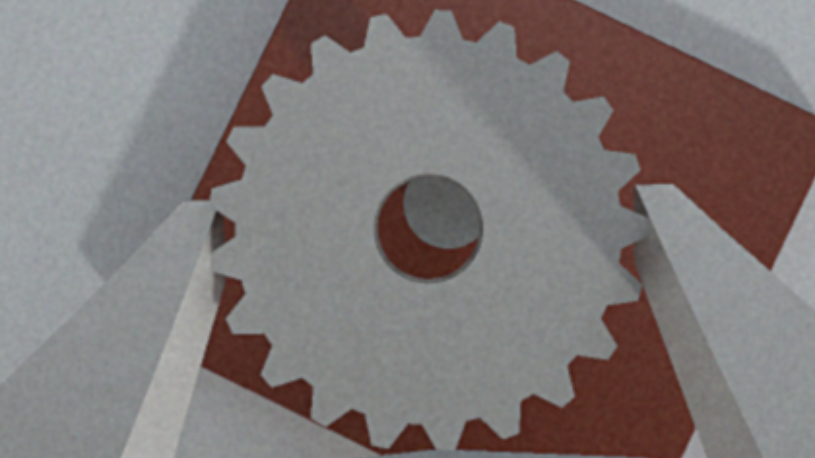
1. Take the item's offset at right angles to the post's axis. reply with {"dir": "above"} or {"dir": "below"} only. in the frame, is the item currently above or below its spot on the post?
{"dir": "below"}
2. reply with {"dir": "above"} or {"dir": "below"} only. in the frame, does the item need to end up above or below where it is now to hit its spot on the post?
{"dir": "above"}
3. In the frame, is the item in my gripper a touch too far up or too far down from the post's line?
down
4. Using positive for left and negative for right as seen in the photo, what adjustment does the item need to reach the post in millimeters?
-1.7 mm
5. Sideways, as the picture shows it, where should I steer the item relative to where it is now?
Further right
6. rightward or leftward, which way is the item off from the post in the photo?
leftward
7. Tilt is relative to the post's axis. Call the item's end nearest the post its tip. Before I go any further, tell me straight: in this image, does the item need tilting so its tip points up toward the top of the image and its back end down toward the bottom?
Yes
